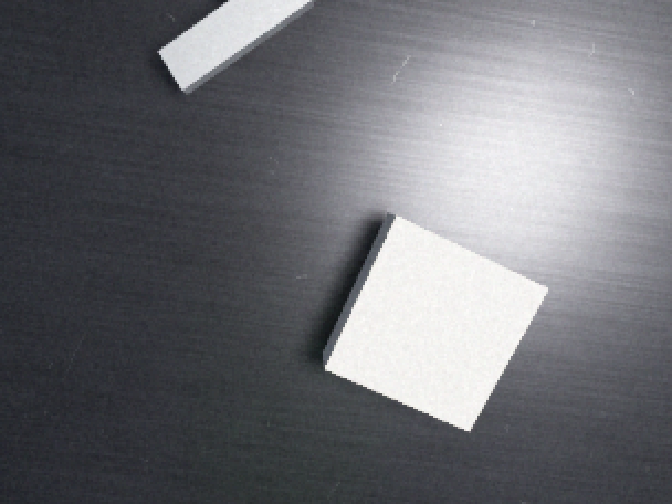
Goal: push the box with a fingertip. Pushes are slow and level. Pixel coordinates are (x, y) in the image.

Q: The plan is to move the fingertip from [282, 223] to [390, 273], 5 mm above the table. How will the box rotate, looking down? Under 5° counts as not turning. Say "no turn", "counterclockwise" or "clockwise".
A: clockwise
